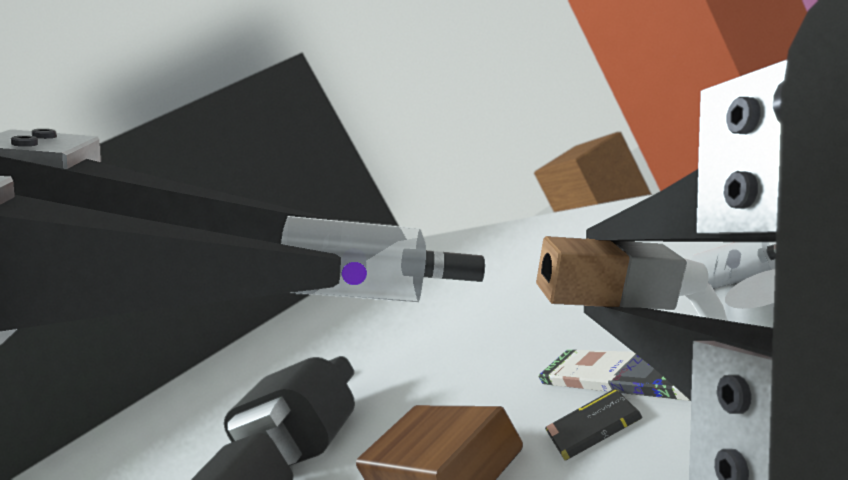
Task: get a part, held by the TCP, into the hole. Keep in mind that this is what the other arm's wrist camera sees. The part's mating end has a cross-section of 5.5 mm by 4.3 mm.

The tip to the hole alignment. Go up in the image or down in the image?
Up
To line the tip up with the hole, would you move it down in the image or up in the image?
Up
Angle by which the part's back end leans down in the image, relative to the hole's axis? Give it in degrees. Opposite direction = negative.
-2
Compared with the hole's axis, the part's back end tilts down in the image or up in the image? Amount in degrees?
Up, 2°
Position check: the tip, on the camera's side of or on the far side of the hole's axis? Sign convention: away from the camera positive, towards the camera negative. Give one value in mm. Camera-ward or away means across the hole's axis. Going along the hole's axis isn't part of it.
+5
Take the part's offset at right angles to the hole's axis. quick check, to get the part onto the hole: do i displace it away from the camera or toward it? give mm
toward the camera, 5 mm
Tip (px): (481, 269)
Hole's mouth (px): (546, 269)
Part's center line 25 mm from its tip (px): (347, 258)
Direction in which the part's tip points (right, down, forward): [0.98, 0.09, 0.15]
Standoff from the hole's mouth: 11 mm
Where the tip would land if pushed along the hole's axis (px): (537, 273)
